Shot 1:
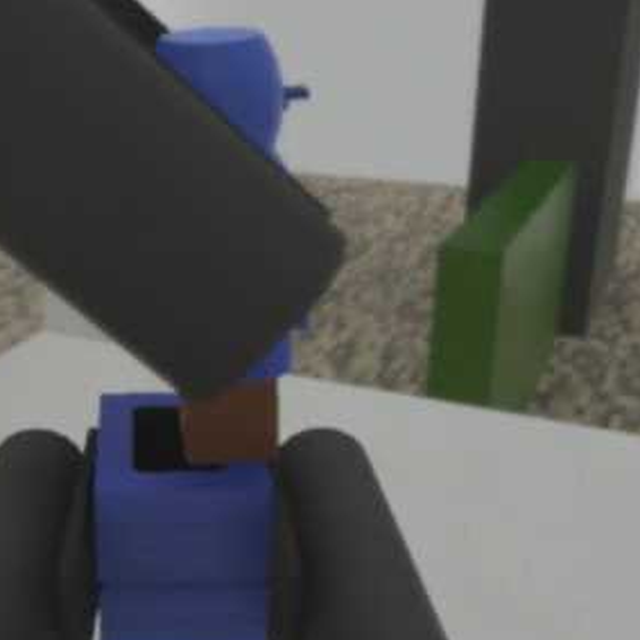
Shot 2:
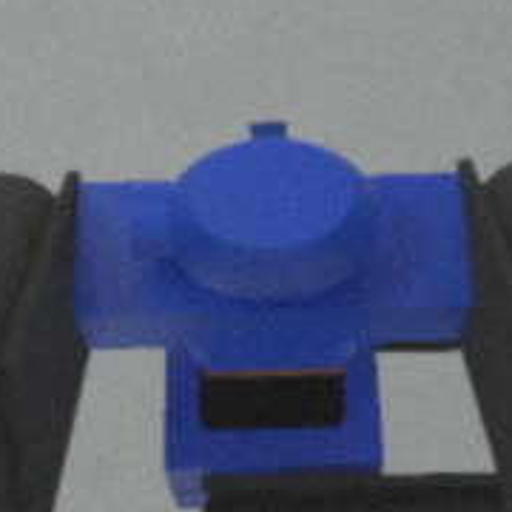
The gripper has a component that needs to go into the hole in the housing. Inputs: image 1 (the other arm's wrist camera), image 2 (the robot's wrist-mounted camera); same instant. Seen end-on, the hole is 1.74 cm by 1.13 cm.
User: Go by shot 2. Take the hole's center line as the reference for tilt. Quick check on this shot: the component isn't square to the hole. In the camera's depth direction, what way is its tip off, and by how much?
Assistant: Away from the camera, 3.0°
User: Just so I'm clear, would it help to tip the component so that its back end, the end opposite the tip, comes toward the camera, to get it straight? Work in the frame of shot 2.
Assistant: No
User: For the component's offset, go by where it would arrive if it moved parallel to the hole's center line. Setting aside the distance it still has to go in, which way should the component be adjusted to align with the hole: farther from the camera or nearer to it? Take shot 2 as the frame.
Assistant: Nearer
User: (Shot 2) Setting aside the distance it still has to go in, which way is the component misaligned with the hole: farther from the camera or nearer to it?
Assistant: Farther
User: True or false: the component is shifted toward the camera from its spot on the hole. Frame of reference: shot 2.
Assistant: False
